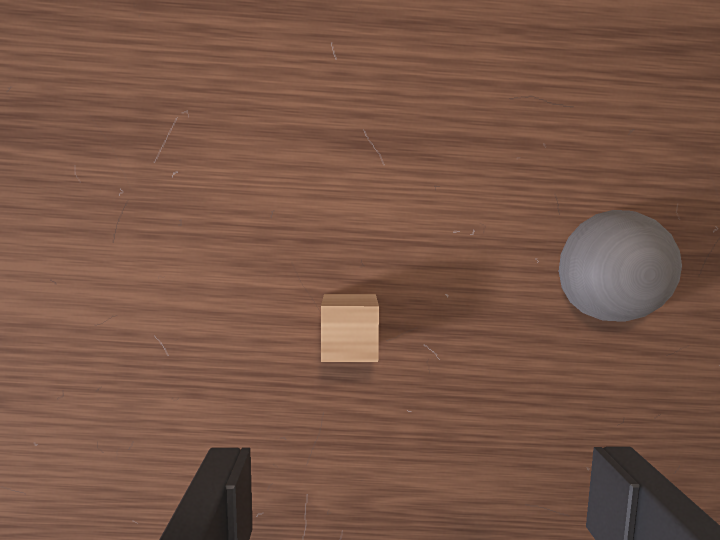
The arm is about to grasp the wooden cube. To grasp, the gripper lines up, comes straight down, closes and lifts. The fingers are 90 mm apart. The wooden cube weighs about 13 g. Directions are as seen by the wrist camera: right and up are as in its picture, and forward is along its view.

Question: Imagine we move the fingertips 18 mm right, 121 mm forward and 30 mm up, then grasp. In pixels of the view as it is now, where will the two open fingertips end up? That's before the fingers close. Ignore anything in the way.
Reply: [340, 321] and [509, 322]

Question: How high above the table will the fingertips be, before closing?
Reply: 8 mm

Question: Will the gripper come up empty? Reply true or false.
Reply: true
